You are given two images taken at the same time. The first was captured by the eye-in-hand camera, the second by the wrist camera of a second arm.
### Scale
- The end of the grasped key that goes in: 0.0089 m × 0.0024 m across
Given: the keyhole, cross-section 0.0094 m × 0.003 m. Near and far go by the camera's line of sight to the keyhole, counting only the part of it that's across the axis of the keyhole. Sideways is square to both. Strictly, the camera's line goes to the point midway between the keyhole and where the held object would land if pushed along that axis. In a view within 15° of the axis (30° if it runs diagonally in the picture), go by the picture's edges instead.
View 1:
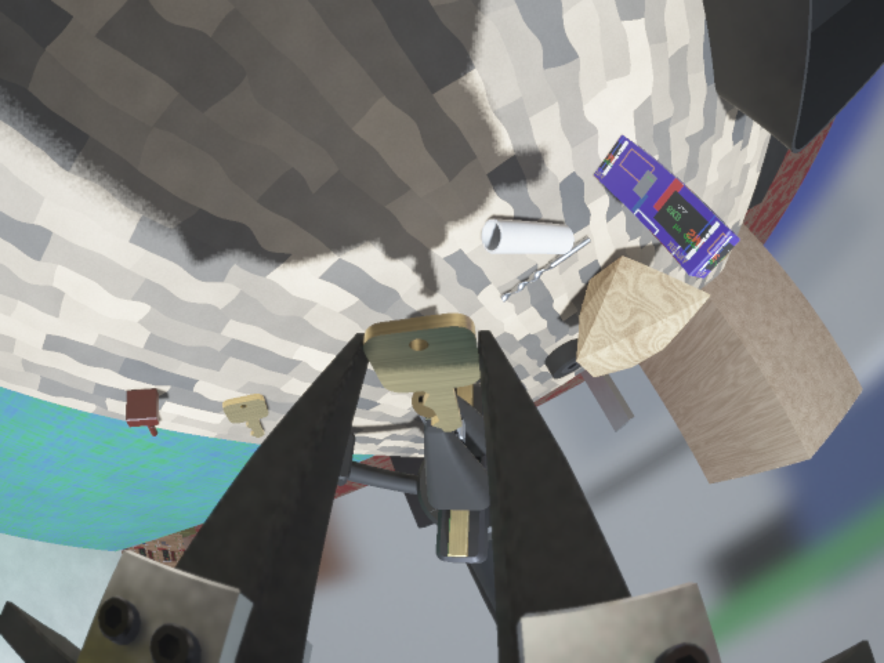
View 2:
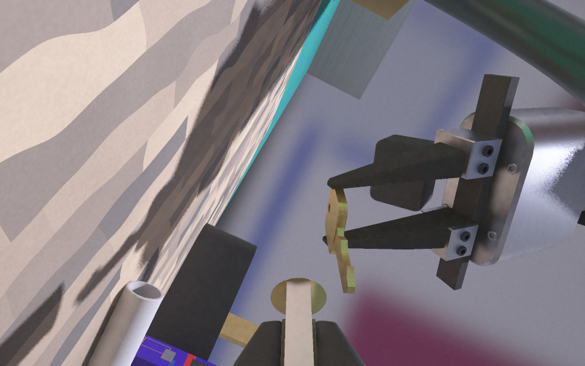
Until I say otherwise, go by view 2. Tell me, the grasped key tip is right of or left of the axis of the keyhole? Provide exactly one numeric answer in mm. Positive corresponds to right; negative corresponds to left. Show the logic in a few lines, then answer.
Tip at (351, 290), keyhole at (298, 298)
Gap along the axis ≈ 11.3 mm
Pushed straight in, it lands at (356, 321)
Its miss has a component of 55.4 px right
Scale that way ≈ 3.7 px/mm
Offset = 55.4 / 3.7 = 15.0 mm
=> 15.0
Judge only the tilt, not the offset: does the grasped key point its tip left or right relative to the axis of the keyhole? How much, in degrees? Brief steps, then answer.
Tip at (351, 290)
50 mm back along its center line: (332, 204)
If it were straight, that would be at (335, 200)
The difference has a component of 3.1 px left
At about 2.33 px/mm, that's 3.1 / 2.33 = 1.3 mm
Its rear end leans asin(1.3 / 50) = 1° that way, so its tip points right
=> 1° right
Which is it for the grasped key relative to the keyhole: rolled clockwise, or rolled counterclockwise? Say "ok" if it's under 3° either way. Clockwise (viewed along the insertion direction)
counterclockwise
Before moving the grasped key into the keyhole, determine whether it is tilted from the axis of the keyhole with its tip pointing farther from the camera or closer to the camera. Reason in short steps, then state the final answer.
Tip at (351, 290)
50 mm back along its center line: (332, 204)
If it were straight, that would be at (335, 200)
The difference has a component of 3.0 px farther from the camera
At about 1.94 px/mm, that's 3.0 / 1.94 = 1.5 mm
Its rear end leans asin(1.5 / 50) = 2° that way, so its tip points closer to the camera
=> closer
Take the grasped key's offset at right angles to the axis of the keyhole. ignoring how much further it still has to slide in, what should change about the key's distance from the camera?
make it closer
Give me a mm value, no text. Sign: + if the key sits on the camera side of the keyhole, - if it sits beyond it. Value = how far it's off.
-10.8
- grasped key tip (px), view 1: (448, 428)
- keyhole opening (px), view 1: (431, 398)
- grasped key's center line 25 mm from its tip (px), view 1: (435, 389)
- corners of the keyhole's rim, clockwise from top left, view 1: (419, 395), (444, 394), (443, 402), (418, 402)
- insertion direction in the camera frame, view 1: [0.17, 0.58, 0.80]
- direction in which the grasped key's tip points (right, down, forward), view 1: [0.14, 0.60, 0.79]
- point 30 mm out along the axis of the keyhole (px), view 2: (298, 228)
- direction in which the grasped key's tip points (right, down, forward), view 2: [0.01, 0.47, -0.88]
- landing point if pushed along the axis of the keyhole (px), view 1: (454, 440)
